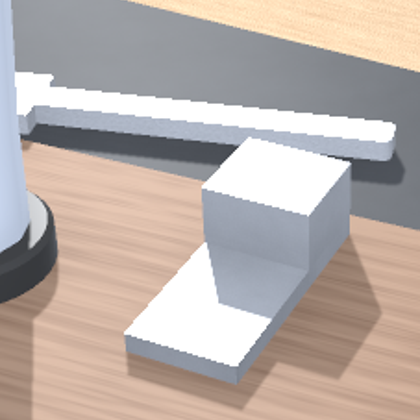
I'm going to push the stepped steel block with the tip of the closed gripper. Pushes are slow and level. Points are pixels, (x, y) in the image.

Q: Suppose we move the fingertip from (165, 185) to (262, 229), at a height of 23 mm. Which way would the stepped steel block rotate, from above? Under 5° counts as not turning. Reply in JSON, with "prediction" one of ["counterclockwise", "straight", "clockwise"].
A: {"prediction": "straight"}
